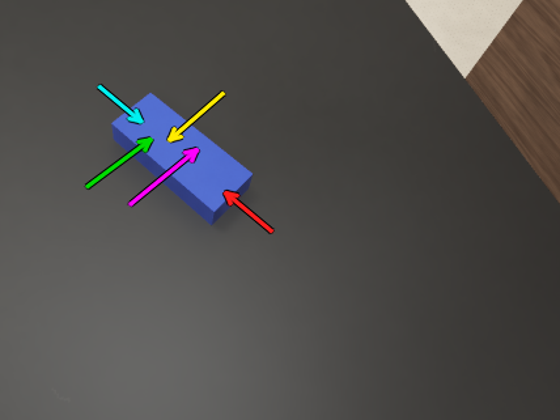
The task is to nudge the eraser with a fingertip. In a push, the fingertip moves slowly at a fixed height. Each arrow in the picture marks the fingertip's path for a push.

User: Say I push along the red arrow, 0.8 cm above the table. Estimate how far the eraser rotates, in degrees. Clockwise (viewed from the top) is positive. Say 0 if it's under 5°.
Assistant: 0
